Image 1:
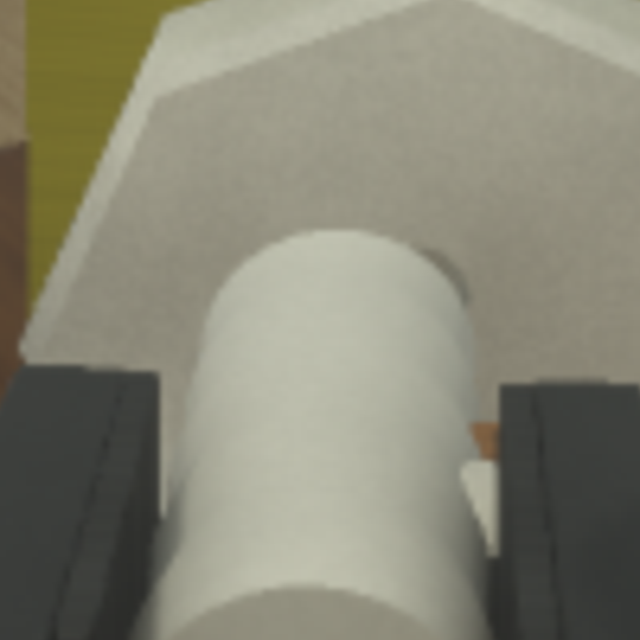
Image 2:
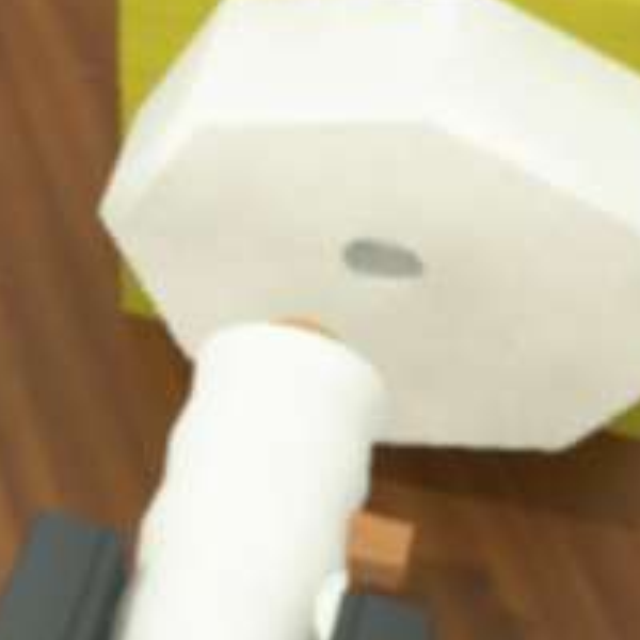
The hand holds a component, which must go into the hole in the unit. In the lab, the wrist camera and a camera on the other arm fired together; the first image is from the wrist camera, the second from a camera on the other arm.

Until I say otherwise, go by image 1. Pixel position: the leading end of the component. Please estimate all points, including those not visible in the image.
x=340, y=330
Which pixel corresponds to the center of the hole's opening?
x=414, y=297
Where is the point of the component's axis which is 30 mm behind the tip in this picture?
x=323, y=541
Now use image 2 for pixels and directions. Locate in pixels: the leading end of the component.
x=304, y=342
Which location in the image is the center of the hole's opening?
x=382, y=263
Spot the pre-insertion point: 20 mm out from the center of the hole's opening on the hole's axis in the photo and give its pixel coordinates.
x=342, y=417
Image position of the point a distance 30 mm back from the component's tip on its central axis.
x=229, y=601
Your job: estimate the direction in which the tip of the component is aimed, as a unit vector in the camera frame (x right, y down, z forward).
[0.23, -0.74, 0.63]
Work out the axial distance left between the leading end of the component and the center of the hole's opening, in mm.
14.8 mm
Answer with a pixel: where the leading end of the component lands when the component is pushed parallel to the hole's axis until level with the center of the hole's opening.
x=336, y=230
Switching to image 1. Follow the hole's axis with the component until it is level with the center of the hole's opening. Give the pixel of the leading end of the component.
x=347, y=249
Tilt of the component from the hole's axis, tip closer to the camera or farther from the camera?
farther
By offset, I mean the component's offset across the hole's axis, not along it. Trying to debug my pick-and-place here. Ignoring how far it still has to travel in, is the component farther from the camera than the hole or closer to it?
Closer
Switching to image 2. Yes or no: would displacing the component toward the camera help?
No
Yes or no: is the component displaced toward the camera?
Yes
